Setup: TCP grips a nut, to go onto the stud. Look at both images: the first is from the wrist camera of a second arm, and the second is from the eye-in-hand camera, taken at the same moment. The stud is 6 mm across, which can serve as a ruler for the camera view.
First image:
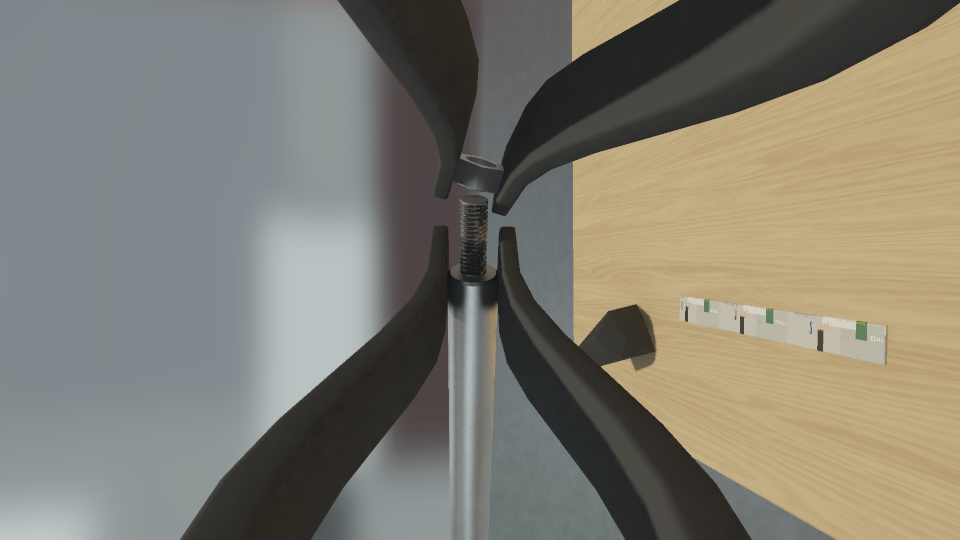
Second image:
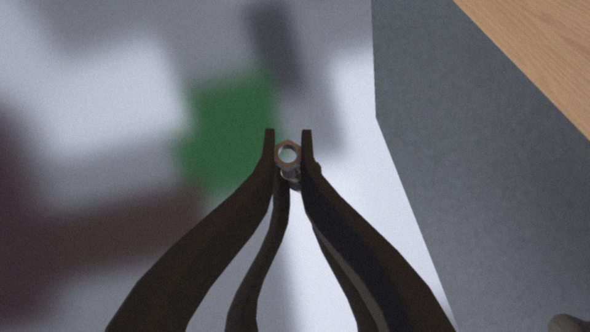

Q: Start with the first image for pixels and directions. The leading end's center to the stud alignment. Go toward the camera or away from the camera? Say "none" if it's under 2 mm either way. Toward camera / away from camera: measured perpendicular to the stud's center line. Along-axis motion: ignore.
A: toward

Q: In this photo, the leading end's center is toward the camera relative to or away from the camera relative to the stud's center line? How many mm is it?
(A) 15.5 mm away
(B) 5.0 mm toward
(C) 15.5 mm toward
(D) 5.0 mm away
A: D
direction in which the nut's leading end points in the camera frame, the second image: [-0.03, 0.25, 0.97]

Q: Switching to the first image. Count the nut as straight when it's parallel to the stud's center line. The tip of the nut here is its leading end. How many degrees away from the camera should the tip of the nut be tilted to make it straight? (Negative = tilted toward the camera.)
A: 4°
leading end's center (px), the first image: (474, 184)
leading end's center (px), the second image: (287, 157)
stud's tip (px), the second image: (288, 171)
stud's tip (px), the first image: (474, 199)
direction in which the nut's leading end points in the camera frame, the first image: [-0.28, 0.89, 0.37]

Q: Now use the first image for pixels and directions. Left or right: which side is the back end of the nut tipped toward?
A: Right

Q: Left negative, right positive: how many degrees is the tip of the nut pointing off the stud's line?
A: -15°
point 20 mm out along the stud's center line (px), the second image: (272, 160)
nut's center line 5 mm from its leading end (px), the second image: (287, 153)
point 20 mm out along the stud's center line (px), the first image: (475, 97)
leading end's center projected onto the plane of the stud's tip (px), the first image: (474, 191)
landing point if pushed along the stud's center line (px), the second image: (288, 158)
